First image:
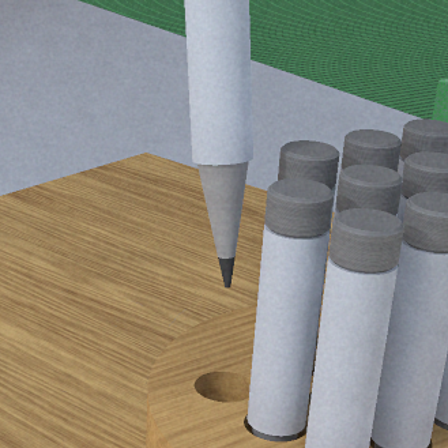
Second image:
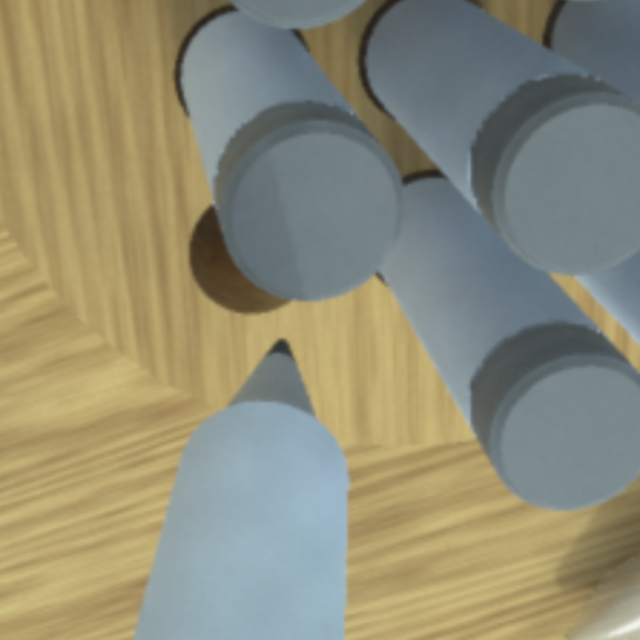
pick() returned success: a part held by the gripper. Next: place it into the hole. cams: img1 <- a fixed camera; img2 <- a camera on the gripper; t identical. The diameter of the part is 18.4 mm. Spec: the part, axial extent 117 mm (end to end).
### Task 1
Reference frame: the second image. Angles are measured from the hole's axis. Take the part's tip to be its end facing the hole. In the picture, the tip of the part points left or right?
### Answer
right
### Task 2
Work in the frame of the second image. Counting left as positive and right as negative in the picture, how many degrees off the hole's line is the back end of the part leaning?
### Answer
9.2°
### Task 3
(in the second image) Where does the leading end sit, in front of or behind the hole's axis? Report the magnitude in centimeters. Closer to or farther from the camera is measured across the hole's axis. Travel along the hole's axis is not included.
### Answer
0.16 cm behind
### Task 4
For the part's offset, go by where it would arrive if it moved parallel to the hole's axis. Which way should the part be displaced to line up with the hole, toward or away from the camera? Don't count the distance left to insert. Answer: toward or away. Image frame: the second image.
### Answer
toward
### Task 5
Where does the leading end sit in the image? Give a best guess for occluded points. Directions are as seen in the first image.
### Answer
(227, 286)
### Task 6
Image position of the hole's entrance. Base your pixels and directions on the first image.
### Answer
(224, 386)
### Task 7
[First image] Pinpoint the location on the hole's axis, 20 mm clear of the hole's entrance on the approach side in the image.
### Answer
(228, 333)
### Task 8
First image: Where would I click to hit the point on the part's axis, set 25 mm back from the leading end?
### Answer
(224, 209)
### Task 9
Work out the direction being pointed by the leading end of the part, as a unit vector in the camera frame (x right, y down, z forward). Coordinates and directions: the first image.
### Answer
[0.06, 0.93, 0.37]
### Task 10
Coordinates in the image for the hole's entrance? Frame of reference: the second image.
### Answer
(254, 251)
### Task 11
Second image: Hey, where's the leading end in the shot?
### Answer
(281, 344)
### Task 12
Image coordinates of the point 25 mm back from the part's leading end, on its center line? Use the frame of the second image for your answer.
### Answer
(270, 421)
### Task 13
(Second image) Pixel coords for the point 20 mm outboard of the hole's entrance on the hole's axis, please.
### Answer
(267, 292)
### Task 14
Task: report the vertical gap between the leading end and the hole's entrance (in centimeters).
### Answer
3.70
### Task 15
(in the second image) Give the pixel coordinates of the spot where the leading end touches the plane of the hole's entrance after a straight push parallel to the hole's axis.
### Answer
(254, 262)
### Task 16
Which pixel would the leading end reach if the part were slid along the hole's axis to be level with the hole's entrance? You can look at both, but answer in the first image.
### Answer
(220, 387)
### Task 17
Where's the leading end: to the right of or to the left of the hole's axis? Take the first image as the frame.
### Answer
Left
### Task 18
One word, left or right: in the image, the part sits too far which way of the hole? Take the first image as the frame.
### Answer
left
